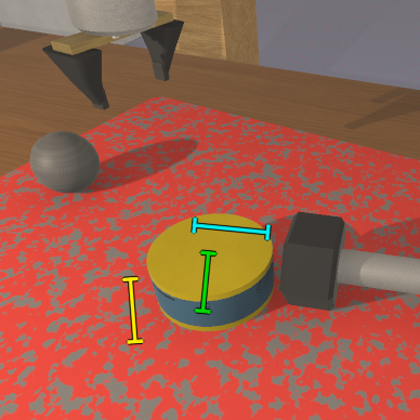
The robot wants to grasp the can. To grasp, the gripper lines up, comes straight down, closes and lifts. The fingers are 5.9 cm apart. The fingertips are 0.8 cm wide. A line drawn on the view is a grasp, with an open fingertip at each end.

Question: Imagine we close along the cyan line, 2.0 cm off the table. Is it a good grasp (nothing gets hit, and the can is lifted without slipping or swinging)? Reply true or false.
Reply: false
